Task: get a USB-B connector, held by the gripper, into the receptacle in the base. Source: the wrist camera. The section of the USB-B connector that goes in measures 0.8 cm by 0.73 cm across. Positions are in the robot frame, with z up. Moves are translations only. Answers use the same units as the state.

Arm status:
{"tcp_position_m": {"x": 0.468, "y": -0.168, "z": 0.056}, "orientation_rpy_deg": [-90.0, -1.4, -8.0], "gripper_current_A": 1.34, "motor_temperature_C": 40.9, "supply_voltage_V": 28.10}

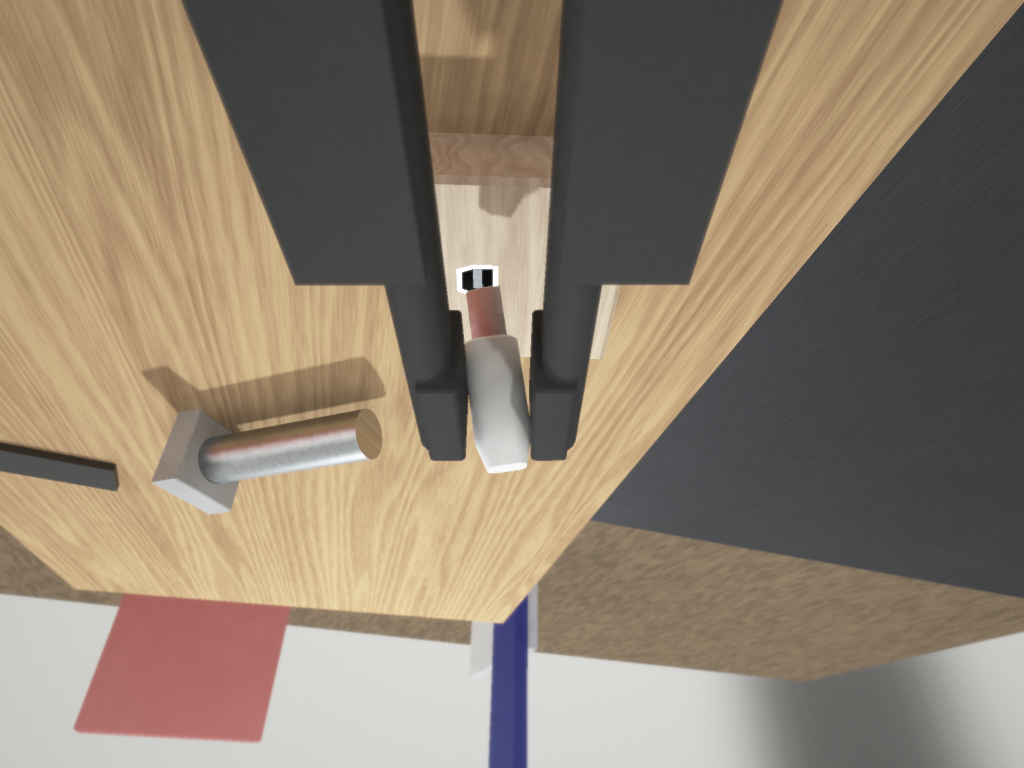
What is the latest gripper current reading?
1.34 A
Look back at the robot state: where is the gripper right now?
{"x": 0.468, "y": -0.168, "z": 0.056}
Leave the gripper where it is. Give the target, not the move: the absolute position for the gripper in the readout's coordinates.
{"x": 0.468, "y": -0.168, "z": 0.056}
